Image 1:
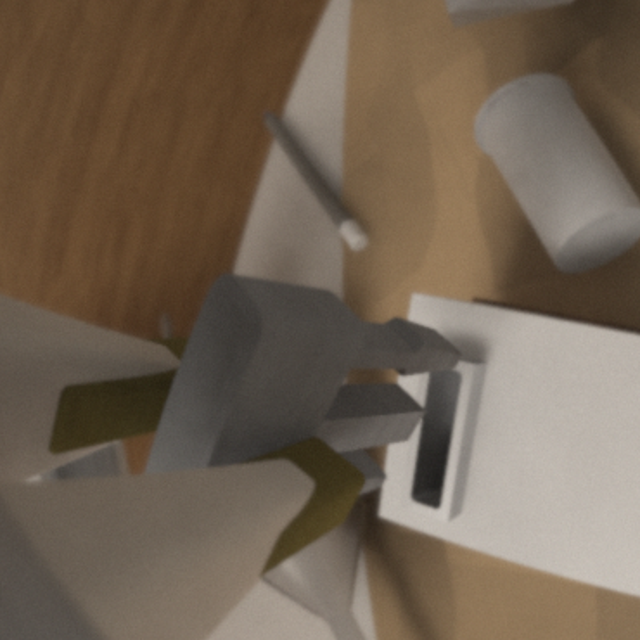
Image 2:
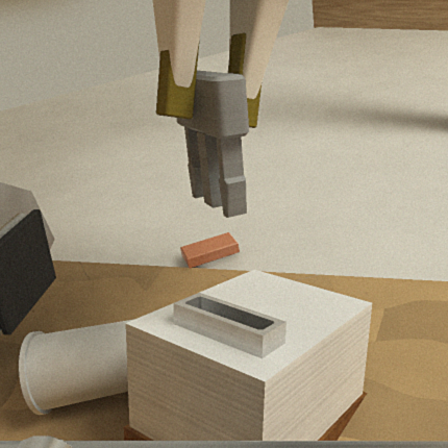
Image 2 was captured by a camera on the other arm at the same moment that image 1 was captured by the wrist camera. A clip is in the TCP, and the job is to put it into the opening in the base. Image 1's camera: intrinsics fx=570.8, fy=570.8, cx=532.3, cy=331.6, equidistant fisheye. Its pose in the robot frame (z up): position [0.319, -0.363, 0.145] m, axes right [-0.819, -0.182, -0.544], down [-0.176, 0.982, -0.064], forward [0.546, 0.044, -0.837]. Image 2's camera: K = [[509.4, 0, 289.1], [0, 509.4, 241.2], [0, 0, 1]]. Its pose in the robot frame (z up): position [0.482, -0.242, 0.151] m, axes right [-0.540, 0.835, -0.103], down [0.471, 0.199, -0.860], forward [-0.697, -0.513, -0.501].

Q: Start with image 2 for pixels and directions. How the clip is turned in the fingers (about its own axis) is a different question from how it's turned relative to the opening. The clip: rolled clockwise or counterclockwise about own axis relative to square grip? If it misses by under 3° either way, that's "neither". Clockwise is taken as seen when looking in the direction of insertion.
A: neither
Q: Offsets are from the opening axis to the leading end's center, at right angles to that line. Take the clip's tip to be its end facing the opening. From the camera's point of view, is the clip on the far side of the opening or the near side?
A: The far side
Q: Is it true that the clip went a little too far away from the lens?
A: Yes
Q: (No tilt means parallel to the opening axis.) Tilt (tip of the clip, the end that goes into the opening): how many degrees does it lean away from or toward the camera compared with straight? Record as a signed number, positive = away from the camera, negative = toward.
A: 5°
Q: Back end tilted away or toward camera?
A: toward
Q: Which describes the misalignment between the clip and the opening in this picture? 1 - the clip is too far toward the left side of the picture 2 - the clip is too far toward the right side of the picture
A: 1
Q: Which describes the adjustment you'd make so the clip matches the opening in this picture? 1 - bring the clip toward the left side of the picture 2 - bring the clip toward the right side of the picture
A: 2
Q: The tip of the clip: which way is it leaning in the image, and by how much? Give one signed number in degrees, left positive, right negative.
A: -6°
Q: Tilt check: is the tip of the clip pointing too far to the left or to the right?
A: right
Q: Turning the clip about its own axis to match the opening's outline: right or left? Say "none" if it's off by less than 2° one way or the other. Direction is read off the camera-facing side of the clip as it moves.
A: right
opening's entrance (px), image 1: [435, 439]
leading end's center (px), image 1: [404, 411]
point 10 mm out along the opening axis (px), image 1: [412, 447]
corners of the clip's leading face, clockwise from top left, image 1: [432, 327], [463, 354], [379, 489], [354, 461]
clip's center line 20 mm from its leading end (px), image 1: [308, 420]
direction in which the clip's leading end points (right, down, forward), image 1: [0.41, 0.06, 0.91]
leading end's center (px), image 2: [218, 204]
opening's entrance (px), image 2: [228, 312]
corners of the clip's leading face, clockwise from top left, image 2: [191, 196], [210, 192], [247, 213], [227, 218]
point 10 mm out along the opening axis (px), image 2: [229, 281]
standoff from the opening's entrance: 30.2 mm
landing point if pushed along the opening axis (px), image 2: [216, 294]
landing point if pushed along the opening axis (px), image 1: [479, 394]
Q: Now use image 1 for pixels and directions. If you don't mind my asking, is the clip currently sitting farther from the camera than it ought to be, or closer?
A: closer
